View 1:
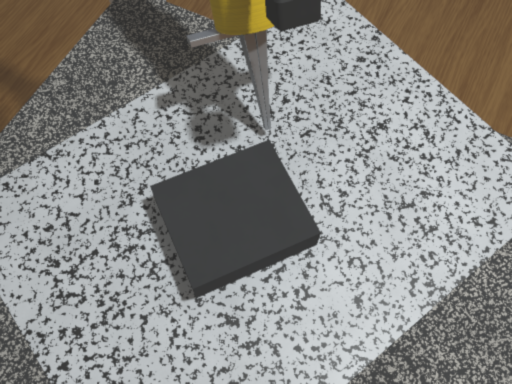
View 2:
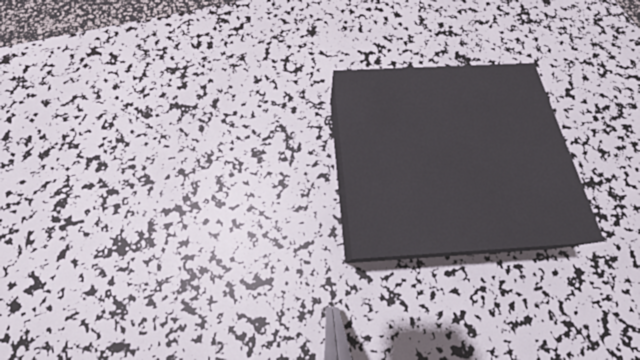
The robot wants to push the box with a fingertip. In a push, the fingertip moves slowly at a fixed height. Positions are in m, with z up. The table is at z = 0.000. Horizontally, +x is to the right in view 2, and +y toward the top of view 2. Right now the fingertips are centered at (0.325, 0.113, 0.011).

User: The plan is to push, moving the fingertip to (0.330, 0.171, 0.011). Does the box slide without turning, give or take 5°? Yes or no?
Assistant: Yes

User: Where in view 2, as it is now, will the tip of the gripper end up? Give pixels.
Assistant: (339, 197)
